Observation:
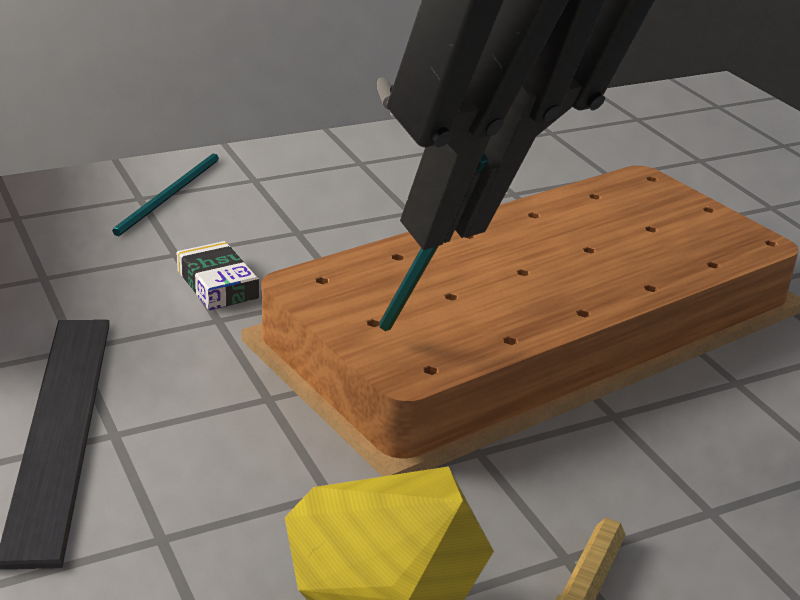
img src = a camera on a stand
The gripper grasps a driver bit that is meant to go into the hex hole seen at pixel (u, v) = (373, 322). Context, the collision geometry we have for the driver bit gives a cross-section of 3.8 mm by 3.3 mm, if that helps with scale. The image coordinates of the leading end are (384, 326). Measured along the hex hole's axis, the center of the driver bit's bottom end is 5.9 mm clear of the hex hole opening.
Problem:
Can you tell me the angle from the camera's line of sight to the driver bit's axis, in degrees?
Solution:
41

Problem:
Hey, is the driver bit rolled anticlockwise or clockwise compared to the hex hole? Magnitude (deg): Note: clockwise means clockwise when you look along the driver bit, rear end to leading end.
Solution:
Can't tell exactly from this view: somewhere between 14° clockwise and 19° anticlockwise. A closer look or another angle would help.

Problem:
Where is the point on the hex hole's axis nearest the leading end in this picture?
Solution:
(374, 305)

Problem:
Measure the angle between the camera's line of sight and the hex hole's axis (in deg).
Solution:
57

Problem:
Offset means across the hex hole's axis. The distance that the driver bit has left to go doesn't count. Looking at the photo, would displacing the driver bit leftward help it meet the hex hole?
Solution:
Yes

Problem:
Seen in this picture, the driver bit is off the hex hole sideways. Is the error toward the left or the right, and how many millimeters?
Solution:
Toward the right, 3.2 mm

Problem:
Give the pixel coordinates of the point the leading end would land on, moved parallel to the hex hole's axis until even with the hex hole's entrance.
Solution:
(383, 343)

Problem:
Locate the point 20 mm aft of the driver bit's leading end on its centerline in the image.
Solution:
(408, 284)

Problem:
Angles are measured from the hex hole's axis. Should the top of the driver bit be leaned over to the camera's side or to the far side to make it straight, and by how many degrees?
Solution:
To the far side, 19 degrees.

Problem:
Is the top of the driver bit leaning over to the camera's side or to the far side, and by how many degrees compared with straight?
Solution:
To the camera's side, 19 degrees.

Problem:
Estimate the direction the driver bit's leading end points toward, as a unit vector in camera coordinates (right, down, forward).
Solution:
[-0.33, 0.58, 0.74]

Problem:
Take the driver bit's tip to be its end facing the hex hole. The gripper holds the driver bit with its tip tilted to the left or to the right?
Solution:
The tip is tilted to the left.

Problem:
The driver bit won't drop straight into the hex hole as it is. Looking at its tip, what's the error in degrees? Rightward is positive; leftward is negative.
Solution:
-17°

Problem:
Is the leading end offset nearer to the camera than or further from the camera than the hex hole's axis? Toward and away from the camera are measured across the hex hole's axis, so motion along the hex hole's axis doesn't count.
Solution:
Nearer

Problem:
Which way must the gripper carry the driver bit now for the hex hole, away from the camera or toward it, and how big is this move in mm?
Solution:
Away from the camera, 10.7 mm.
